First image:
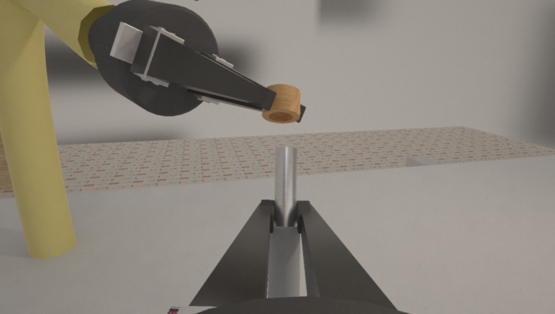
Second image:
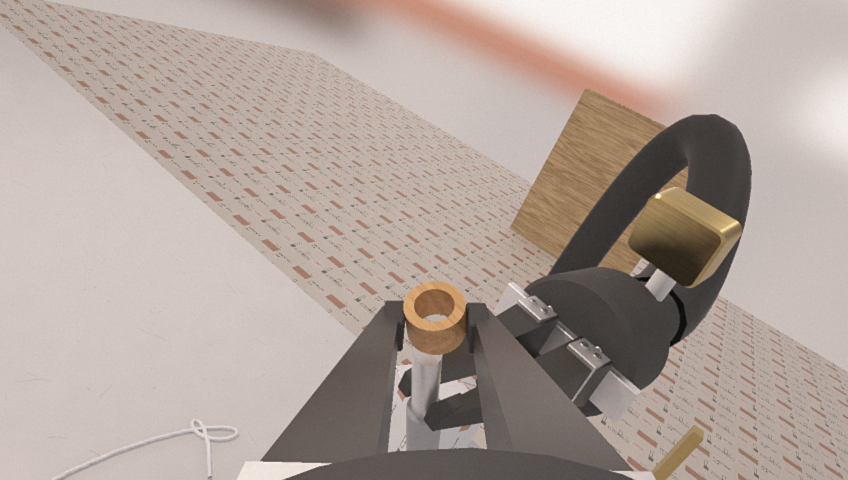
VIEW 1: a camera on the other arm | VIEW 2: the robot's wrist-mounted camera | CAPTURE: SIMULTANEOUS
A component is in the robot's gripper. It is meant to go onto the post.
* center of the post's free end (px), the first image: [286, 148]
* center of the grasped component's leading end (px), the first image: [280, 117]
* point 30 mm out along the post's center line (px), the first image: [287, 93]
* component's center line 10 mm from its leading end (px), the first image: [281, 99]
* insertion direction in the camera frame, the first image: [-0.02, 0.99, -0.16]
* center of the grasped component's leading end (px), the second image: [436, 330]
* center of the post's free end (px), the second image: [427, 352]
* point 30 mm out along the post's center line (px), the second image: [430, 298]
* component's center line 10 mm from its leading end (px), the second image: [434, 312]
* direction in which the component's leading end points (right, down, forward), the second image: [0.07, 0.71, 0.70]
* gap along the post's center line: 17 mm
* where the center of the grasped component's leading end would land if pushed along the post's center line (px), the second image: [434, 358]
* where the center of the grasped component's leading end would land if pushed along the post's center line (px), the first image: [280, 148]
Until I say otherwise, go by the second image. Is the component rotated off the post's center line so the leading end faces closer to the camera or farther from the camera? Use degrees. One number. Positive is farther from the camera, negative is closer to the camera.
2
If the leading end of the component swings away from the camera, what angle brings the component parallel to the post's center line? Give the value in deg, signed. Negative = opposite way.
-2
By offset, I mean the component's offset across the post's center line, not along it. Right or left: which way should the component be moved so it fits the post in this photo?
left
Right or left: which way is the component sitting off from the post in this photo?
right
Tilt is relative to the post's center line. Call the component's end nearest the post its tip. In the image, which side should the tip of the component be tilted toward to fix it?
Left
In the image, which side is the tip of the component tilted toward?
Right
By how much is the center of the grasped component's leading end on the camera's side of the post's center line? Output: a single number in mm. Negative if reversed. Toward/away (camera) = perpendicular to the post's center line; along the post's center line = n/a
2
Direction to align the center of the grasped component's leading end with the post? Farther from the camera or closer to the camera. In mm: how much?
farther, 2 mm
